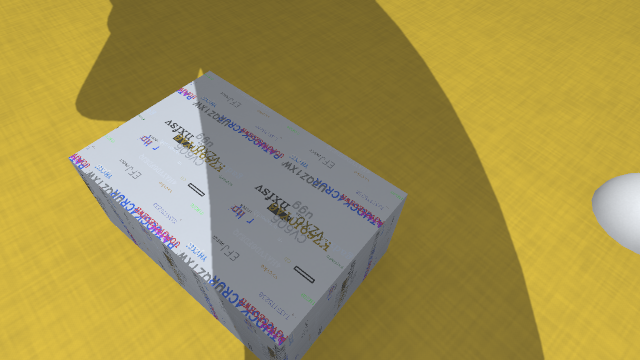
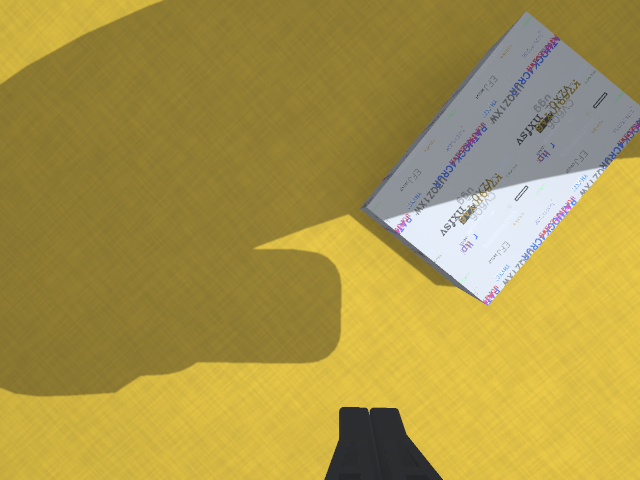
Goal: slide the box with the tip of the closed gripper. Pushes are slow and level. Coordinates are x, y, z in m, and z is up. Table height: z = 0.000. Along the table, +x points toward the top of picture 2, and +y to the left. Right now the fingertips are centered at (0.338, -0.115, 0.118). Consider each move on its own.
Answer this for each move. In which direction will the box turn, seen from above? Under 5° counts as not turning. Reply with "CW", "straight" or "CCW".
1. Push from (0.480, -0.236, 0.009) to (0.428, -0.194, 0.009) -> straight
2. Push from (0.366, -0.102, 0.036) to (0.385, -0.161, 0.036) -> CCW
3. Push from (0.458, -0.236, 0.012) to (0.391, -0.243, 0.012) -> CW
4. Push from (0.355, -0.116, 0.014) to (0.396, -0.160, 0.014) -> straight
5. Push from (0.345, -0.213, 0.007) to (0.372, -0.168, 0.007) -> CW
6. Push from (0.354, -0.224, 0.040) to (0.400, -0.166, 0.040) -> CW
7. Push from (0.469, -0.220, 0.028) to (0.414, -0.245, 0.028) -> CW
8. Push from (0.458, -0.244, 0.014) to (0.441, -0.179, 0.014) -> CCW
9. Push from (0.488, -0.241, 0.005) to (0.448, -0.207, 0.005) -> straight
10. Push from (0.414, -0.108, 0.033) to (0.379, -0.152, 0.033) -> CCW
